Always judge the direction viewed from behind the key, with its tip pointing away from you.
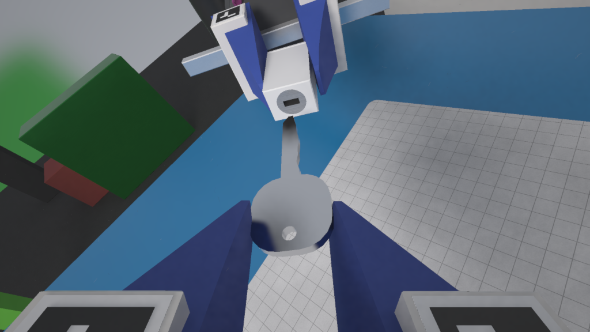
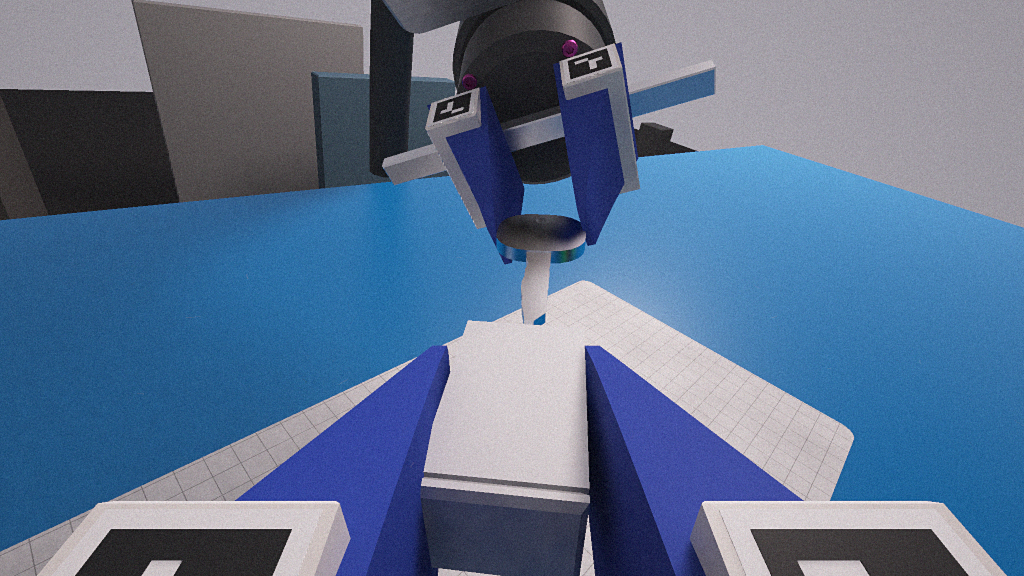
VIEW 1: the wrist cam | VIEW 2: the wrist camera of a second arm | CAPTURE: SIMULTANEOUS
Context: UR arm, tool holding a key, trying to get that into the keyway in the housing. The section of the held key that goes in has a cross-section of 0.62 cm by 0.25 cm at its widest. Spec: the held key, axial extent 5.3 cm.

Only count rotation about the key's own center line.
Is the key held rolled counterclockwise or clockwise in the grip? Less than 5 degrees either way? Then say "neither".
Counterclockwise
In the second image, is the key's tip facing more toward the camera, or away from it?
Toward
